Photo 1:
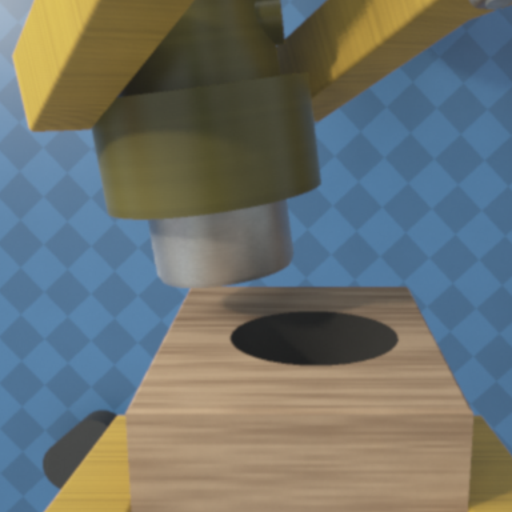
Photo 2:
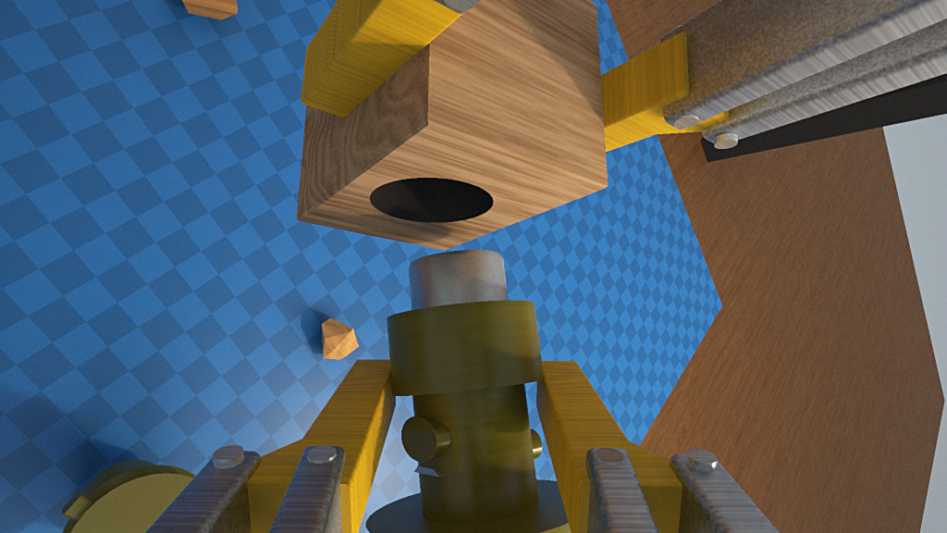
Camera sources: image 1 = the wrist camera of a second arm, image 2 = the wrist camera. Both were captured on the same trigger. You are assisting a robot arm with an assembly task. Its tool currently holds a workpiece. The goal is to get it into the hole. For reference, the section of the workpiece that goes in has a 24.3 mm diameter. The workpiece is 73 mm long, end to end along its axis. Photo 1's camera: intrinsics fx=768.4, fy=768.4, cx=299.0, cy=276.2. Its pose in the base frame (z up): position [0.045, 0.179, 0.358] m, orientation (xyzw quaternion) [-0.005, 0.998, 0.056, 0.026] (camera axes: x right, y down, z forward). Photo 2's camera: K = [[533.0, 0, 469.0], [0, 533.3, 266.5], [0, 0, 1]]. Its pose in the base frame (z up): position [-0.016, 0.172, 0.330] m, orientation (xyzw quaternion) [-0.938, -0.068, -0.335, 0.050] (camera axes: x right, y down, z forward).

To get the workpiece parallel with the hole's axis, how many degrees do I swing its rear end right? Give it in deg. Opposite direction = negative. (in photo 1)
7
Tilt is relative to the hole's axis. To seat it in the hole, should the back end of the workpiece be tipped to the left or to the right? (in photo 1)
right
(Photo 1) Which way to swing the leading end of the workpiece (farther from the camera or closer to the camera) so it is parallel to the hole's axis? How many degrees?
0 degrees
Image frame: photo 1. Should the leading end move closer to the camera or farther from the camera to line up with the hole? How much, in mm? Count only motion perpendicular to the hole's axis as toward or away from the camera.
12.9 mm closer
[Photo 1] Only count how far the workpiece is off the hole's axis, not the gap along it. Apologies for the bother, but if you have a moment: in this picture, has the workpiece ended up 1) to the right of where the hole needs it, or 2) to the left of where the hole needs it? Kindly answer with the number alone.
2
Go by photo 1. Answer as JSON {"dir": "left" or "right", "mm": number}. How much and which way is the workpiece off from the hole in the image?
{"dir": "left", "mm": 14.8}
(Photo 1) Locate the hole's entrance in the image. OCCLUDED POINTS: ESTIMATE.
(314, 335)
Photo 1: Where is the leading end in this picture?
(227, 268)
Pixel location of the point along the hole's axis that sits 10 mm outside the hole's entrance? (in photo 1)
(314, 277)
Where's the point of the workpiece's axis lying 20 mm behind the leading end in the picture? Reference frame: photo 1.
(209, 156)
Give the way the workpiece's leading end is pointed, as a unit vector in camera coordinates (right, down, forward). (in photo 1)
[0.13, 0.96, 0.26]
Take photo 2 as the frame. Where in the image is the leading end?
(455, 260)
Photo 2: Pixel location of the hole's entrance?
(432, 202)
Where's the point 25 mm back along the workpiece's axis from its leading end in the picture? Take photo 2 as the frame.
(465, 359)
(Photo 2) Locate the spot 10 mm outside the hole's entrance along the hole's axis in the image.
(431, 245)
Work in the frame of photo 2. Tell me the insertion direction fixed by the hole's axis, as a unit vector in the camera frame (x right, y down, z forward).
[0.00, -0.97, 0.25]
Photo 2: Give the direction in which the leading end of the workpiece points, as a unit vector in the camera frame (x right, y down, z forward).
[-0.10, -0.98, 0.18]
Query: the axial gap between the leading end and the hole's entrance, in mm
8.4
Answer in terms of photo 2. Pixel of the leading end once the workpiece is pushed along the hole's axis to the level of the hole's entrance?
(455, 229)
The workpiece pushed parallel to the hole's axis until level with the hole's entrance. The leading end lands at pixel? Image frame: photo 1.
(228, 313)
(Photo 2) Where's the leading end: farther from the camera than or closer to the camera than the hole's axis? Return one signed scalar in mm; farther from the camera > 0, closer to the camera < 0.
18.7
